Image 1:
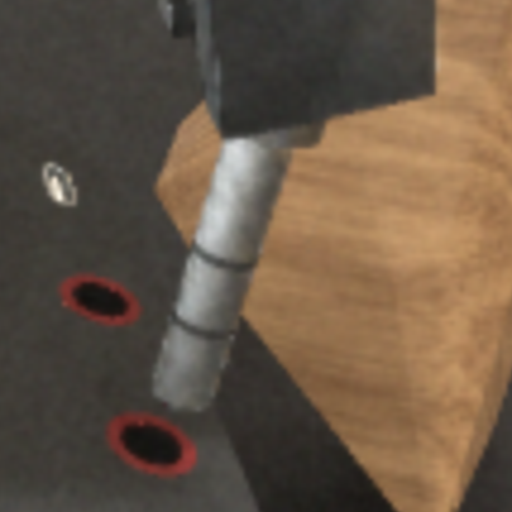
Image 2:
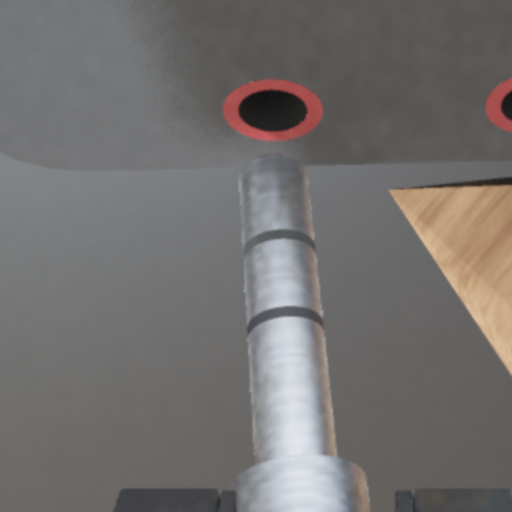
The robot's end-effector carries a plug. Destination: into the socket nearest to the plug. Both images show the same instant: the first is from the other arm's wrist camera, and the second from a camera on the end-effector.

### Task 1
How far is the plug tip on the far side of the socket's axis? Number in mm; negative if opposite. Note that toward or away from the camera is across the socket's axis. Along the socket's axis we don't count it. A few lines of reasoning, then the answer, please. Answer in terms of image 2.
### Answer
Image 2: tip at [272, 168], socket at [272, 110]
Image 1: tip at [179, 399], socket at [151, 444]
Let g be the gap along the axis, d the offset away from image 2's camera, and s the offset to the right in image 2
s ≈ 0.1 mm
In image 2 it looks 5.3 mm out along the axis: 0.79 g + 0.61 d = 5.3
In image 1 it looks 0.9 mm across the axis (right is positive): 0.92 d - 0.38 s = 0.9
Solving: g = 5.9 mm, d = 1.0 mm
Answer: 1.0
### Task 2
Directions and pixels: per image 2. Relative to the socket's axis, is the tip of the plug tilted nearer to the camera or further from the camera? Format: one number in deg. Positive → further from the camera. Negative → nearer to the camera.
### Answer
3
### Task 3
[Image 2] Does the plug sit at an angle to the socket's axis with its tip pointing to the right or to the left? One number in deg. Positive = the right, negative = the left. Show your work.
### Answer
Tip at [272, 168]
30 mm back along its center line: [298, 485]
If it were straight, that would be at [263, 494]
The difference has a component of 34.6 px to the right
At about 13.16 px/mm, that's 34.6 / 13.16 = 2.6 mm
Its tail end leans asin(2.6 / 30) = 5° that way, so its tip points to the left
Answer: -5
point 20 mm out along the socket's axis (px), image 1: [217, 284]
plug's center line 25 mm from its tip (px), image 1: [249, 173]
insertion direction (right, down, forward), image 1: [-0.27, 0.80, 0.54]
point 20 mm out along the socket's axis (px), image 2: [267, 299]
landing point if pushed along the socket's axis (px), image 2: [274, 117]
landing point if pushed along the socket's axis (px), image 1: [160, 444]
